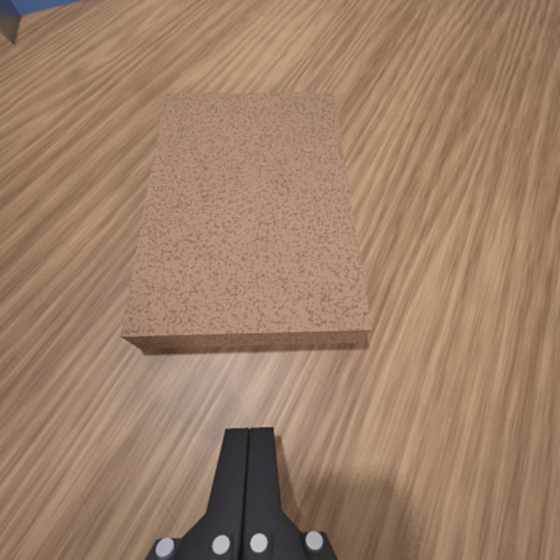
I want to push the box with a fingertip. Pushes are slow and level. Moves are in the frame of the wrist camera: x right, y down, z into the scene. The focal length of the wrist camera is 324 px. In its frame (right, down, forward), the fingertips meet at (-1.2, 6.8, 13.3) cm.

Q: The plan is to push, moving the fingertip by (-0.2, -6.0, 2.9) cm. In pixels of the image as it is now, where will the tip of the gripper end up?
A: (251, 296)

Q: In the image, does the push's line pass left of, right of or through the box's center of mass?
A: Through it

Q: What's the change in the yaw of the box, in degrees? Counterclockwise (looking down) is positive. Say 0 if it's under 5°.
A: 0

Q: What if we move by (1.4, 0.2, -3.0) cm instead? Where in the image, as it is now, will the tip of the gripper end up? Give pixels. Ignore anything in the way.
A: (287, 499)
